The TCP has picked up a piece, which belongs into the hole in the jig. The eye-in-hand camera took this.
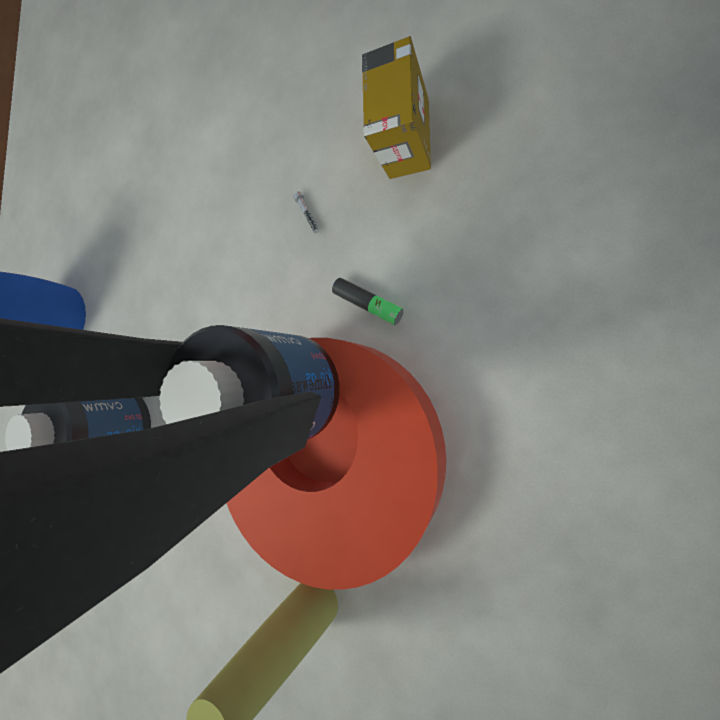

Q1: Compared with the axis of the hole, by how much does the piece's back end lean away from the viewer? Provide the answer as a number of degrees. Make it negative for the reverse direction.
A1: -1
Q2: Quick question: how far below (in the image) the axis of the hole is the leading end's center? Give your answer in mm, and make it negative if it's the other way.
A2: -26
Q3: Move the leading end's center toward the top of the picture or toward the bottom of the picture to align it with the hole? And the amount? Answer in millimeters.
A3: Down, 26 mm
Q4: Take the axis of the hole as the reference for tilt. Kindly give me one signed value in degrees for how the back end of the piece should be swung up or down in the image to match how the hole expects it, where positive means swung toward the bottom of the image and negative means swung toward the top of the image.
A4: -3°
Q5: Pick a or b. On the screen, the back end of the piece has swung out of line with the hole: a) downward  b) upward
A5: a
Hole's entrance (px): (305, 434)
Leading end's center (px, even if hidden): (292, 387)
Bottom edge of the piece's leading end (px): (300, 437)
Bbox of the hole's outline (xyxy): [259, 377, 357, 491]
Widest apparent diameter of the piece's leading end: 98 px
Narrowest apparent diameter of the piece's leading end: 85 px
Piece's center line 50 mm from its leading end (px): (227, 396)
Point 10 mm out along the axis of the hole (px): (295, 436)
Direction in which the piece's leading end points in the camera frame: [0.35, 0.00, 0.94]
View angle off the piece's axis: 31°
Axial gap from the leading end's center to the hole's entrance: 7 mm
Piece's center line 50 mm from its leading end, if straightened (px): (225, 391)
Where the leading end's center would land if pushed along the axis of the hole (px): (299, 387)
